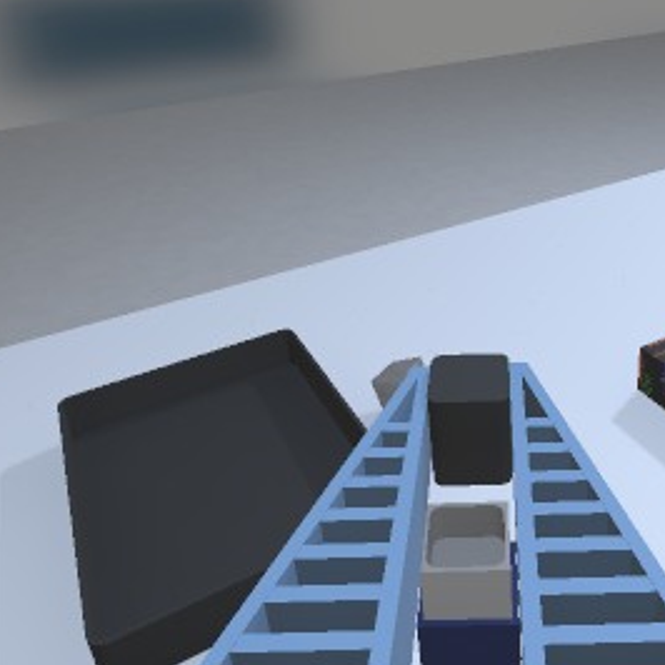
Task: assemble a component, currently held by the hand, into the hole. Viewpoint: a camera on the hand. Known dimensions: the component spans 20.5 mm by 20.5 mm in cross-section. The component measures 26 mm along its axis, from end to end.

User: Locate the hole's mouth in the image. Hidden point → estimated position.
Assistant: [466, 534]
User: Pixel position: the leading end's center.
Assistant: [473, 457]
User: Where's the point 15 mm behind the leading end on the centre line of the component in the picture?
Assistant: [471, 412]
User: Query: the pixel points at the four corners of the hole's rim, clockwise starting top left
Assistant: [430, 506], [503, 504], [505, 565], [424, 568]
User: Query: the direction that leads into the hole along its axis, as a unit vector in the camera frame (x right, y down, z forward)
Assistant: [0.04, 0.92, 0.40]
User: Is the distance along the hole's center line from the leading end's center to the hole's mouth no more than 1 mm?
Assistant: no
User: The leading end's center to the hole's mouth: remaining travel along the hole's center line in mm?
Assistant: 25 mm
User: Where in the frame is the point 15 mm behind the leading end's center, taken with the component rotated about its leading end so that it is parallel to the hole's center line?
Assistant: [471, 412]
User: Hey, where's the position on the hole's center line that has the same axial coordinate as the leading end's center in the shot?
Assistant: [461, 463]
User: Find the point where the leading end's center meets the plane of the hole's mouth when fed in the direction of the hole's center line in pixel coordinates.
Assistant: [477, 529]
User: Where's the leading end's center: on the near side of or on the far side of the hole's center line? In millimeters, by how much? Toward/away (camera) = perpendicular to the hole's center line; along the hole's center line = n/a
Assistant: far side, 2 mm
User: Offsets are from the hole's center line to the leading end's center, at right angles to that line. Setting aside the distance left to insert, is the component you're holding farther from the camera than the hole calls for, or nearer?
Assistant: Farther
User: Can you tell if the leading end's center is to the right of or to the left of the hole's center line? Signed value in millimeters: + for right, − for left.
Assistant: 3
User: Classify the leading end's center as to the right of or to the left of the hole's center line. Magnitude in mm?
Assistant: right, 3 mm
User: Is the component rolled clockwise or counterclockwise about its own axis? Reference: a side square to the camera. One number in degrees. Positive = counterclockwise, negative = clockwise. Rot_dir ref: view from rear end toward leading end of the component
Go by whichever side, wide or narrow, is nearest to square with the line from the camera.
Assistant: -3
